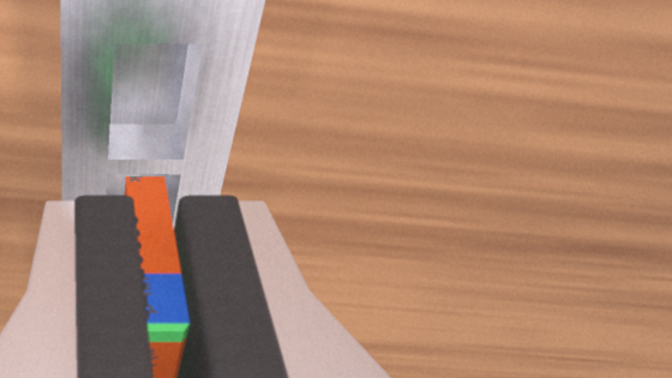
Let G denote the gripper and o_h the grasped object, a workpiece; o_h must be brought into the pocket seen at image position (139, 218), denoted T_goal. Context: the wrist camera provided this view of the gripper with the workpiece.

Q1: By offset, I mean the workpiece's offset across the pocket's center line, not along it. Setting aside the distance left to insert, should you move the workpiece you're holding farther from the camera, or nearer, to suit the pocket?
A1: Farther
